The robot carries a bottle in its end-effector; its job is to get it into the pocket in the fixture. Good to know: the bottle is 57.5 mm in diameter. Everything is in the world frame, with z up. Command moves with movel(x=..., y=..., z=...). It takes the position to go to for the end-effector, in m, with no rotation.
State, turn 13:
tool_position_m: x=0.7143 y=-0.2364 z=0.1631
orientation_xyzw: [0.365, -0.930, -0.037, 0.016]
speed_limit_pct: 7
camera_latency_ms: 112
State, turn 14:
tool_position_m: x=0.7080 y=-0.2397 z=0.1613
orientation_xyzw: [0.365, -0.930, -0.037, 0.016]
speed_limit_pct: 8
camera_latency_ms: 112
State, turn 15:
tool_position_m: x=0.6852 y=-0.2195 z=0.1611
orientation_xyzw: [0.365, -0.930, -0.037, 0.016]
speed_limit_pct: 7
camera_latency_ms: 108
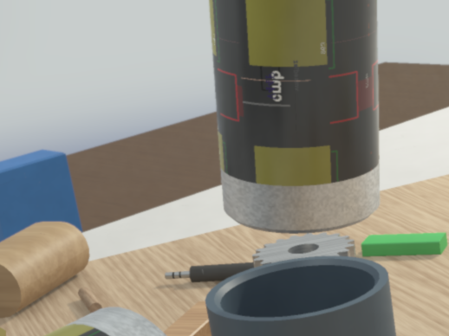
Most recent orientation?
[0.365, -0.930, -0.037, 0.016]
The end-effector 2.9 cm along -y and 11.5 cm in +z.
movel(x=0.6852, y=-0.2485, z=0.2761)
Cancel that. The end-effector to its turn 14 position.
movel(x=0.7080, y=-0.2397, z=0.1613)
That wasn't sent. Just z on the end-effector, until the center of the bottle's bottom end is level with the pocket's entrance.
movel(x=0.6852, y=-0.2195, z=0.1296)
